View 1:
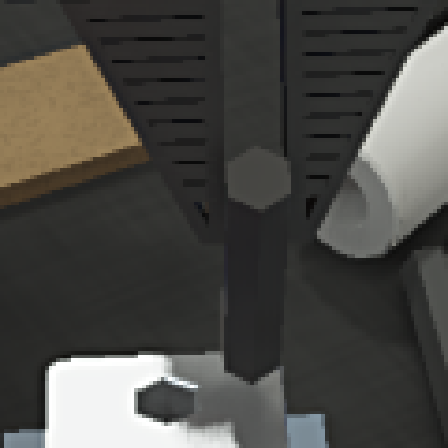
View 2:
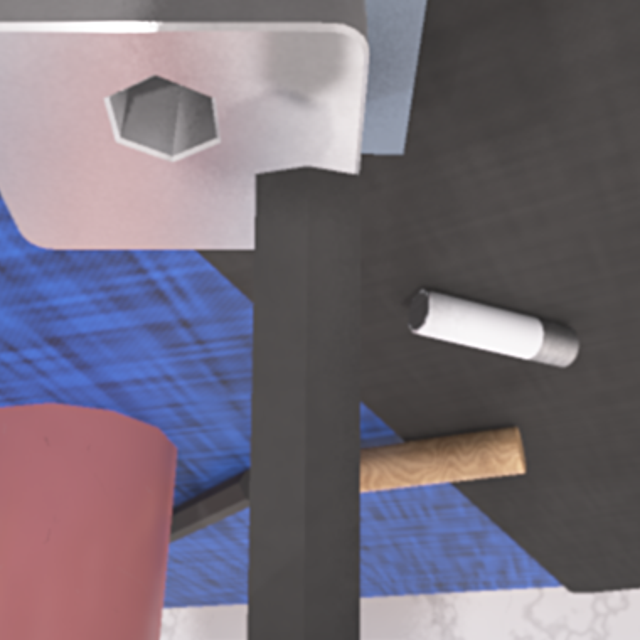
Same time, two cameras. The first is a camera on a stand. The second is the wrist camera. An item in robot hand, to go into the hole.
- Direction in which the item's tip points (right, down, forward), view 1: [-0.07, 0.60, 0.80]
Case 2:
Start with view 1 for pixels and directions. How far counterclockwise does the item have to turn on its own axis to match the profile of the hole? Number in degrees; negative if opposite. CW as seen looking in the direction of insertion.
0
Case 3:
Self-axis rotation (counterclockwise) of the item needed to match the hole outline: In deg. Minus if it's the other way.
0
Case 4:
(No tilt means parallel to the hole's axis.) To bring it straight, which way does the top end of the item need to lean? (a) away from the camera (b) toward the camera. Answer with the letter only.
a
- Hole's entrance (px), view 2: [164, 121]
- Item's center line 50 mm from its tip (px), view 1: [256, 235]
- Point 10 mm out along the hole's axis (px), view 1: [165, 361]
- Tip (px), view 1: [250, 354]
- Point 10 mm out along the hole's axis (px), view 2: [155, 187]
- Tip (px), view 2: [307, 181]
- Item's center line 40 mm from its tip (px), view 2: [304, 561]
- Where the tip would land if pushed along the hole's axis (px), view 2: [307, 115]
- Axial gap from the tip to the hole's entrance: 9.9 mm
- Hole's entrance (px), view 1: [166, 400]
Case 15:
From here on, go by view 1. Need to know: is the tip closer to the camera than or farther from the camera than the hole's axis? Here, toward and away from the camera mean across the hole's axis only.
Farther
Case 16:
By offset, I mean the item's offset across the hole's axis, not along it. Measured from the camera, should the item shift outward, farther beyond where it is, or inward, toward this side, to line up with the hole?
Inward
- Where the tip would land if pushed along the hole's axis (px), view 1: [250, 392]
